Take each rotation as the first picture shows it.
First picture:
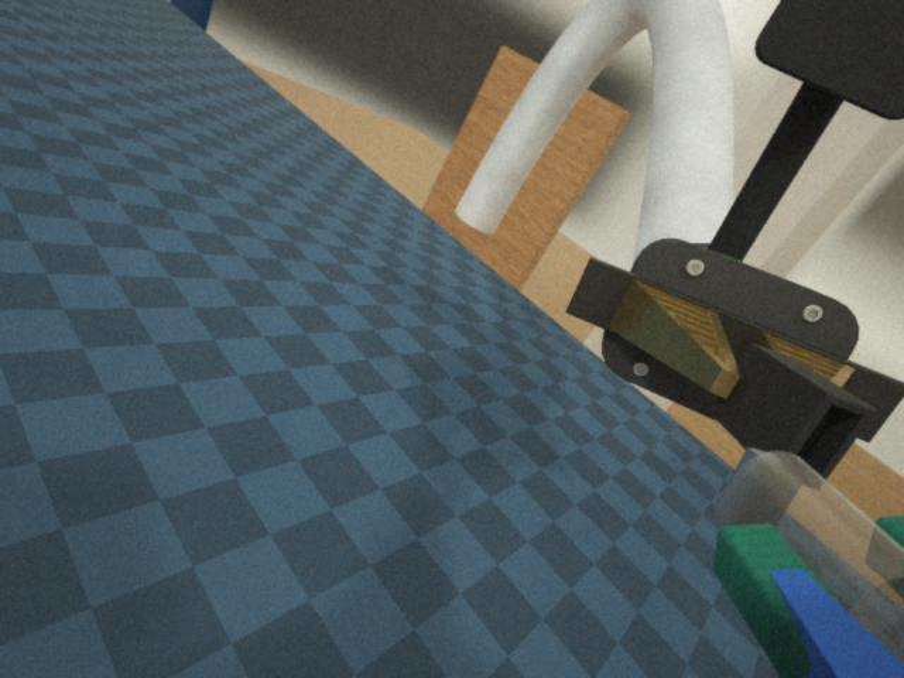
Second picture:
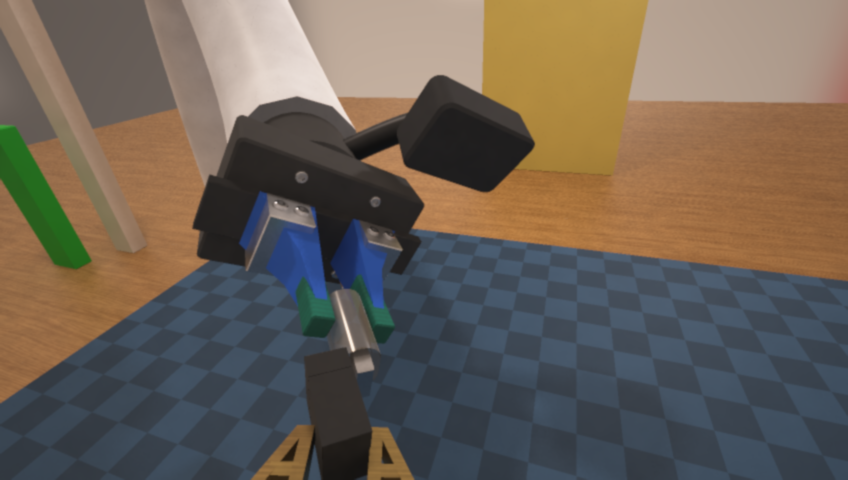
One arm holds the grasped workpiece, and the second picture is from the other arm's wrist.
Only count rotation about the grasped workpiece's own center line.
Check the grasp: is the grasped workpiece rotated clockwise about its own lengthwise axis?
yes
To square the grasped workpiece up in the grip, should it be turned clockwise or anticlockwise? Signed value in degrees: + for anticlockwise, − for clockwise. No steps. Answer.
20.3
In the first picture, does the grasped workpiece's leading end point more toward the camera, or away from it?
away
